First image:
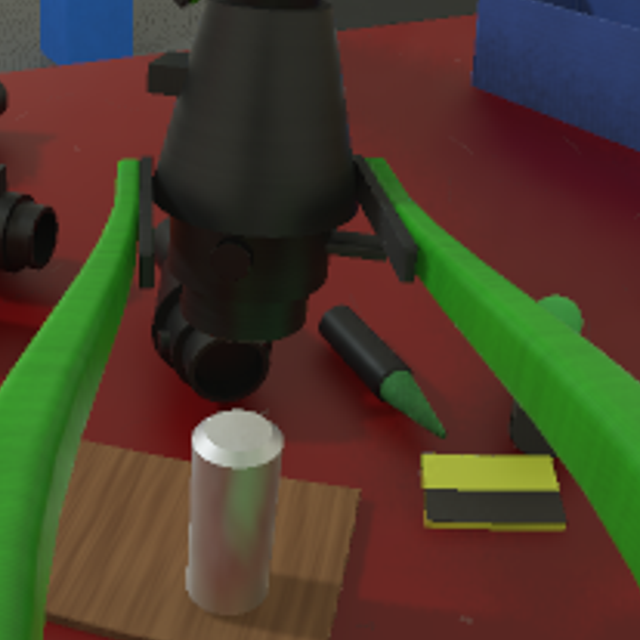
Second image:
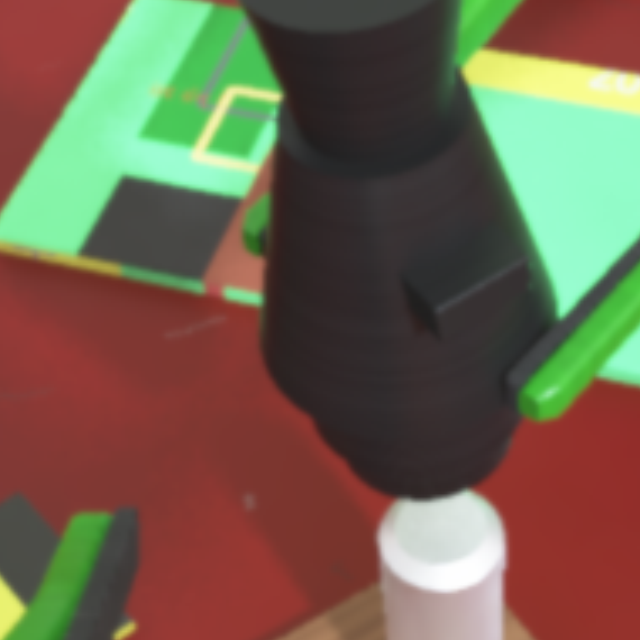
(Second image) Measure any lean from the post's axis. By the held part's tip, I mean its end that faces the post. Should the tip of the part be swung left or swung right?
It should be swung left.

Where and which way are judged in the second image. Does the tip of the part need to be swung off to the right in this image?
No.

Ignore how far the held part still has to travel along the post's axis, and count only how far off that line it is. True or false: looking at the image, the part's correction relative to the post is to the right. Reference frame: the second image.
True

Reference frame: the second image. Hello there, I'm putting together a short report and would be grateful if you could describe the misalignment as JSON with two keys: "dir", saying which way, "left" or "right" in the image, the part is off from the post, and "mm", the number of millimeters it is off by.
{"dir": "left", "mm": 1.4}

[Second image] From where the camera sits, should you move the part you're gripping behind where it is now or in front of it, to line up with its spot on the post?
Behind

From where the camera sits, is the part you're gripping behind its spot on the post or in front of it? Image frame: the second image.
In front

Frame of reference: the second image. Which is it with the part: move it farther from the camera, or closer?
Move it farther from the camera, 1.7 mm.
